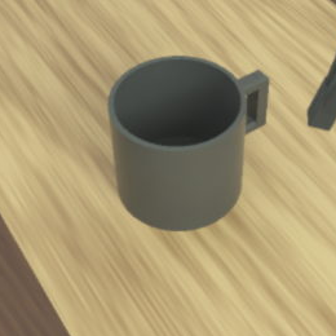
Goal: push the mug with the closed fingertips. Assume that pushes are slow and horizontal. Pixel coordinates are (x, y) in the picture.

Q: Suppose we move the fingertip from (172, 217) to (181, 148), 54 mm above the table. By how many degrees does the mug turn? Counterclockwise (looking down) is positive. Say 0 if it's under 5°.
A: 0
